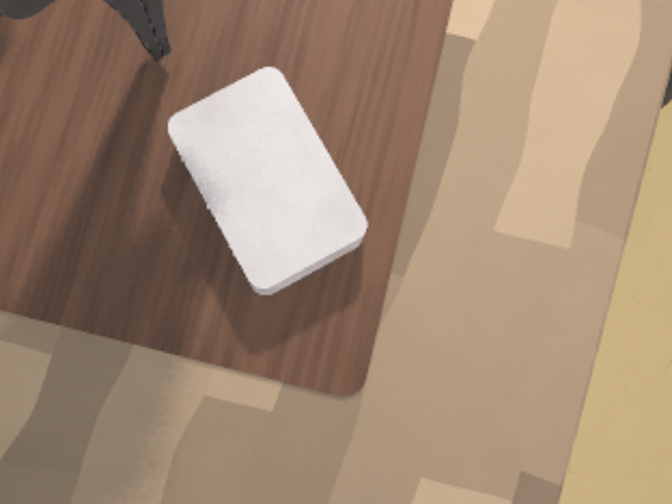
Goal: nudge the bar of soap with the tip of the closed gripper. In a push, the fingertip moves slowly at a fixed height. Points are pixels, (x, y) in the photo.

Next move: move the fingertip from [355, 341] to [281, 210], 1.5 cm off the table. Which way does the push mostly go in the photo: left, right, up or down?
up

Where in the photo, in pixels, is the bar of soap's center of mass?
[267, 181]

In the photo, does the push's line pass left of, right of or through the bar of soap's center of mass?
Through it

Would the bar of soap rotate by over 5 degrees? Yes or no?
No
